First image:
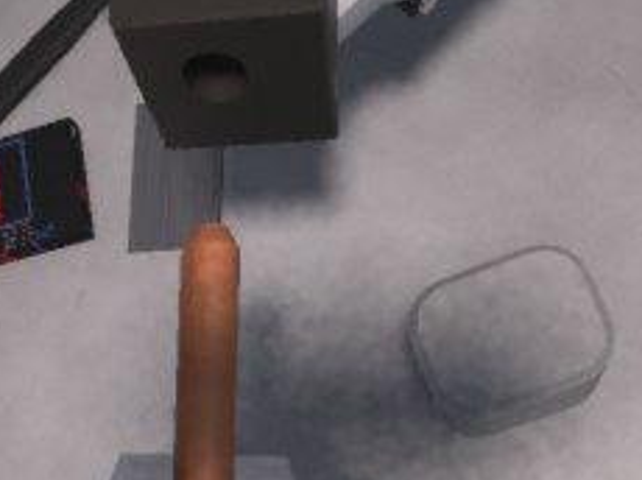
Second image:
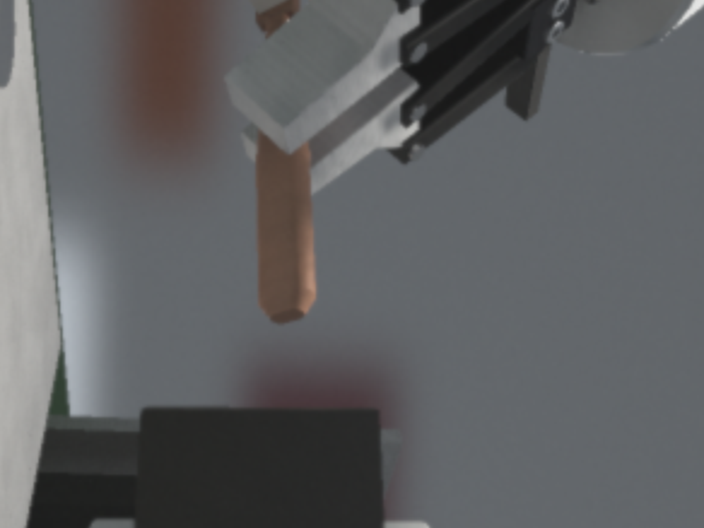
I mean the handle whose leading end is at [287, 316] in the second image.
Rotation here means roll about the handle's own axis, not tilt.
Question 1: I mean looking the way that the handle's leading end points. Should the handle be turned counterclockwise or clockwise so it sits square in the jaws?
Counterclockwise
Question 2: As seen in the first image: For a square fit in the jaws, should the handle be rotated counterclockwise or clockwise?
Counterclockwise
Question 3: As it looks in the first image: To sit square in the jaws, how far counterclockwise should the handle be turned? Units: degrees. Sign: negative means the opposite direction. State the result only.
+19.2
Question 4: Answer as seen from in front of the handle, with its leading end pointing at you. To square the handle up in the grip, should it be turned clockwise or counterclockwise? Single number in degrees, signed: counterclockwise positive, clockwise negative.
-19.2
